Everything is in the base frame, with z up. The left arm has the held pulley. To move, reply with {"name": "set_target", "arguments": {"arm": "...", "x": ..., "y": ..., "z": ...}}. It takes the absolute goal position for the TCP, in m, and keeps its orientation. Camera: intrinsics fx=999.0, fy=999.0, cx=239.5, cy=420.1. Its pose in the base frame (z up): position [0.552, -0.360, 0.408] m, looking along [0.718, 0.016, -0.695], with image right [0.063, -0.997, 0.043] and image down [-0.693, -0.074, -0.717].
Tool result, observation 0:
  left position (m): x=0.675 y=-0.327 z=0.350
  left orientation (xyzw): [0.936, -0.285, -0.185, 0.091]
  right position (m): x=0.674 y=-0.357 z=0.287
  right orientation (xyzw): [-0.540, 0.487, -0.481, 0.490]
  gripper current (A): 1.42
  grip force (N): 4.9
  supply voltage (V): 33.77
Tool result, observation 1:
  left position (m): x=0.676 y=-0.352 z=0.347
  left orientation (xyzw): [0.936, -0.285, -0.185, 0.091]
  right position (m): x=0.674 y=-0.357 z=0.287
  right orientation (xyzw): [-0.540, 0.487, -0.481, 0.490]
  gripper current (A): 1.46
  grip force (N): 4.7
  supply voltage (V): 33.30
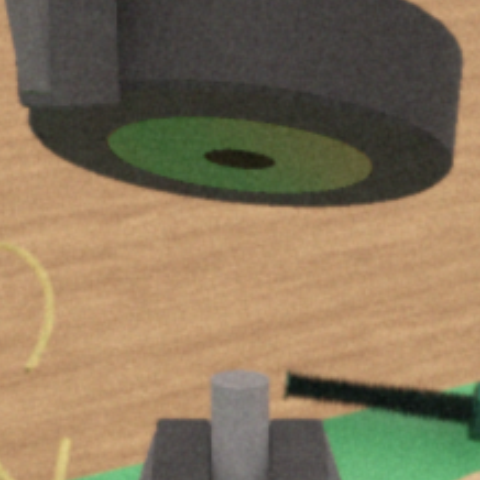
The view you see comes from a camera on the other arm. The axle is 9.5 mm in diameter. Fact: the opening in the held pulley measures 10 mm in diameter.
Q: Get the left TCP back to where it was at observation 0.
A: {"name": "set_target", "arguments": {"arm": "left", "x": 0.675, "y": -0.327, "z": 0.350}}
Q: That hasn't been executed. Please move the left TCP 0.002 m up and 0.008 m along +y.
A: {"name": "set_target", "arguments": {"arm": "left", "x": 0.676, "y": -0.344, "z": 0.349}}
